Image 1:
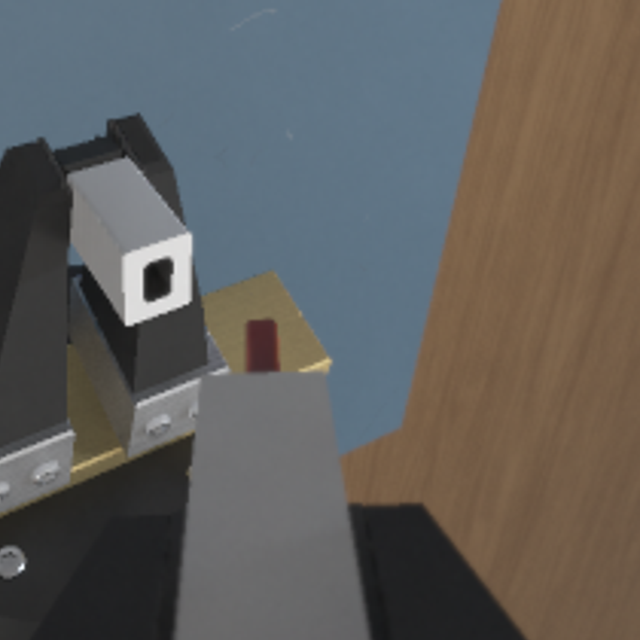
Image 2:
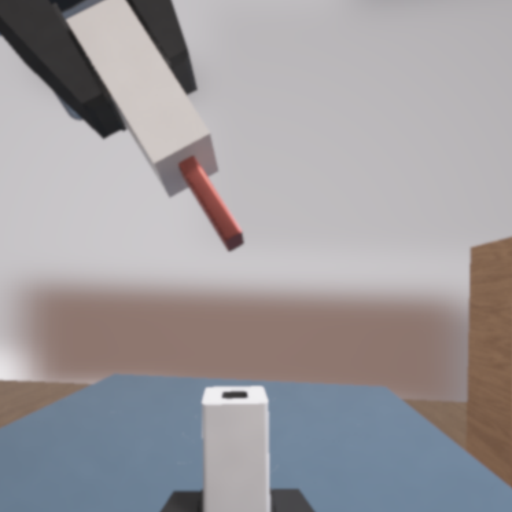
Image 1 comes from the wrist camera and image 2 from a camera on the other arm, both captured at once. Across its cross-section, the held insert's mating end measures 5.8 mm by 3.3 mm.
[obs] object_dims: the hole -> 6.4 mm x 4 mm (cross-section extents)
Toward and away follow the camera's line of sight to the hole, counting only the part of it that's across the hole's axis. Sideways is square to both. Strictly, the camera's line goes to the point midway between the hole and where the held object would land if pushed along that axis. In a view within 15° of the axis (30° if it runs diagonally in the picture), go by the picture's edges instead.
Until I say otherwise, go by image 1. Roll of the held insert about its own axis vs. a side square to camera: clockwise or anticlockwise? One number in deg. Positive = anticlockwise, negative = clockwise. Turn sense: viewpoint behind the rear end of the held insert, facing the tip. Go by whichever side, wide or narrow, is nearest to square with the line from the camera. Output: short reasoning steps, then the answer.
Across its tip, its midline runs from [245, 344] to [277, 343]
Square to the camera, that would run from [245, 344] to [277, 343]
So it's rolled about 0°
So: 0
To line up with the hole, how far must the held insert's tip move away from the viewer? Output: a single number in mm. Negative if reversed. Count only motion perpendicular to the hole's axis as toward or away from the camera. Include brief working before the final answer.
Image 1: tip at [261, 343], hole at [158, 279]
Image 2: tip at [235, 242], hole at [234, 394]
Let g be the gap along the axis, d the offset away from image 1's camera, and s the offset to the right in image 1
s ≈ 4.8 mm
In image 1 it looks 11.6 mm out along the axis: 0.74 g + 0.68 d - 0.02 s = 11.6
In image 2 it looks 24.7 mm out along the axis: 0.98 g - 0.18 d + 0.09 s = 24.7
Solving: g = 23.3 mm, d = -8.1 mm
So: 8.1
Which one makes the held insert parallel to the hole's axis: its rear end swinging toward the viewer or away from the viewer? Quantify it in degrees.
away, 30°
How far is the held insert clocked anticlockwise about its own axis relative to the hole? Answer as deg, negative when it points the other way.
-1
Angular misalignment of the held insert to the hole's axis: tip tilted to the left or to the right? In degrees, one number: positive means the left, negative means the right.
-17
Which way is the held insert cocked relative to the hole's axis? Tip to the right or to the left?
right
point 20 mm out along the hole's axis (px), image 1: [238, 389]
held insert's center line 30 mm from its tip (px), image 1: [267, 535]
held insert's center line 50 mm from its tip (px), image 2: [111, 43]
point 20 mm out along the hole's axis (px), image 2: [232, 258]
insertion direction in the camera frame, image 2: [0.02, 1.00, -0.03]
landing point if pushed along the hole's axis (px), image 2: [237, 383]
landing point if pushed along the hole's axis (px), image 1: [161, 217]
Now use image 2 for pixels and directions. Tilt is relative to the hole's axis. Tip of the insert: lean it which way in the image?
Left
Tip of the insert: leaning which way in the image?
Right
